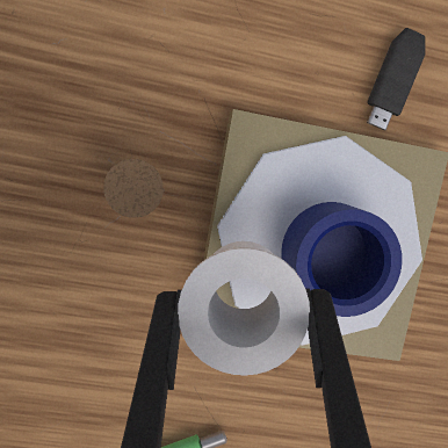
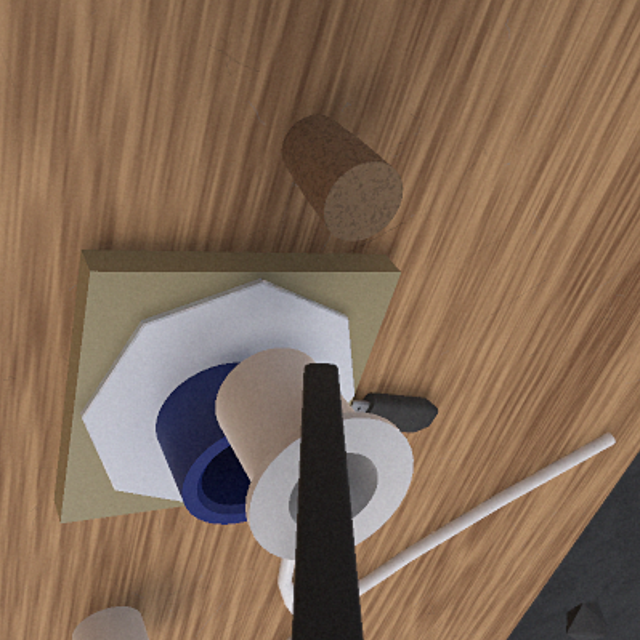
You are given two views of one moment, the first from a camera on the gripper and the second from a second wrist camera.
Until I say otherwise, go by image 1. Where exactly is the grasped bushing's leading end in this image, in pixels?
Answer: (243, 280)

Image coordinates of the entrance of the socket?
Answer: (349, 264)

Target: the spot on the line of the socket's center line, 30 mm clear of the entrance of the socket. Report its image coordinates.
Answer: (382, 285)

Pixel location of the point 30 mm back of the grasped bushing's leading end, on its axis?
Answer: (243, 309)

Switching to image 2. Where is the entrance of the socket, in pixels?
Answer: (251, 475)

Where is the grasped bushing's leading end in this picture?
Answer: (270, 397)

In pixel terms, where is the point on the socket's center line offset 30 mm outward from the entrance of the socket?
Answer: (296, 564)

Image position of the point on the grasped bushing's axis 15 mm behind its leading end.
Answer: (296, 436)

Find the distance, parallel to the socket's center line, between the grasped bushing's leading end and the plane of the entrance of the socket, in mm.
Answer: 11 mm

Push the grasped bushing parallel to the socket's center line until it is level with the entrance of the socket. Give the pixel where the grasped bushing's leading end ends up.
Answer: (251, 365)

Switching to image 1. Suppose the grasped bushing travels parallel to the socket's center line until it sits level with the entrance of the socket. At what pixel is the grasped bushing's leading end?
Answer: (238, 272)

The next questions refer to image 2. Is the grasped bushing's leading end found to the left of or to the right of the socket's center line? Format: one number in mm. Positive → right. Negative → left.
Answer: 13

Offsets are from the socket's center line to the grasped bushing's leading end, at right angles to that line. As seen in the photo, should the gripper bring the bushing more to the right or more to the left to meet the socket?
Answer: It should bring it more to the left.

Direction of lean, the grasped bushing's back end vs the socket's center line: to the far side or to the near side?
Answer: Near side

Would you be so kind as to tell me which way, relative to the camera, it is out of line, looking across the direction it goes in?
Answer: Toward the camera
